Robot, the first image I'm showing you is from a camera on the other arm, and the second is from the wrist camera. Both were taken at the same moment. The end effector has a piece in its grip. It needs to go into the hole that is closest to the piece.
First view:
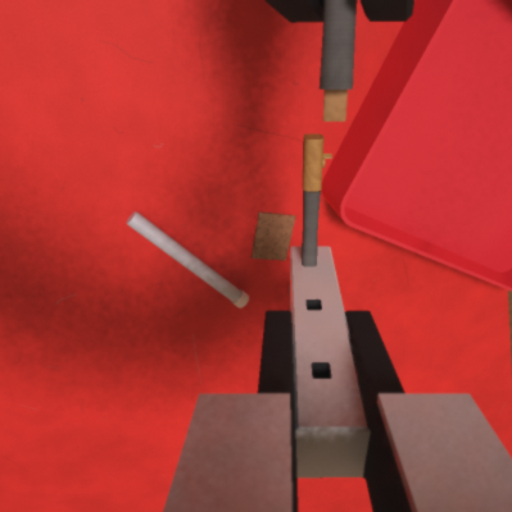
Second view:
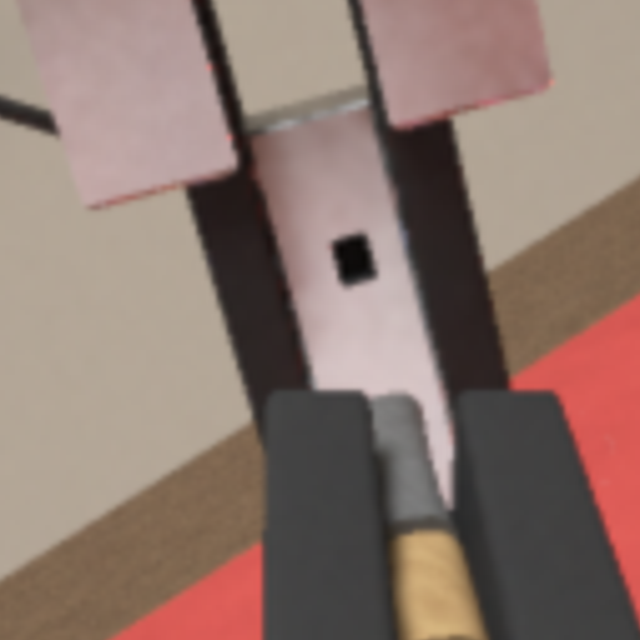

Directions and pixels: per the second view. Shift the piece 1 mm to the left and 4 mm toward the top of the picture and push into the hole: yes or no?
No. Swing the piece's tail end 2 degrees toward the top of the picture, pivoting on its tip. Turn it 7 degrees anticlockwise, as seen from its tail end. Then make that move, and push it straight in.
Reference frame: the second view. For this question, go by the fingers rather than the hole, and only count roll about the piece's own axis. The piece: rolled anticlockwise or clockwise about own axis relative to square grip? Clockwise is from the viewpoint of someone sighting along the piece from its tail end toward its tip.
Anticlockwise
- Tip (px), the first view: (334, 119)
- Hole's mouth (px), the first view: (321, 370)
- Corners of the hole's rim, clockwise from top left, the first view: (311, 362), (329, 362), (332, 379), (312, 379)
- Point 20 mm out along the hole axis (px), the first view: (326, 298)
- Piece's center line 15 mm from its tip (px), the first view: (340, 11)
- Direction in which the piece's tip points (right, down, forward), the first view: [0.00, 0.85, 0.53]
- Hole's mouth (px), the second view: (354, 260)
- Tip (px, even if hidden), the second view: (390, 432)
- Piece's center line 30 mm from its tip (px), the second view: (424, 584)
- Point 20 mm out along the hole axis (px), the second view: (361, 300)
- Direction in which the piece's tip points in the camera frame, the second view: [0.03, -0.33, 0.94]
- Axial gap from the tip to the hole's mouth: 54 mm
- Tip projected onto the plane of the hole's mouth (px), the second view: (363, 289)
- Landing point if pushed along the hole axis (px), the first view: (319, 360)
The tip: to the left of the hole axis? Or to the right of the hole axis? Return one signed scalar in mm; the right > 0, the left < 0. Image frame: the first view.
-1
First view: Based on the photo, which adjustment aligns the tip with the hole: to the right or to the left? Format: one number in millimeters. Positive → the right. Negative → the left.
+1
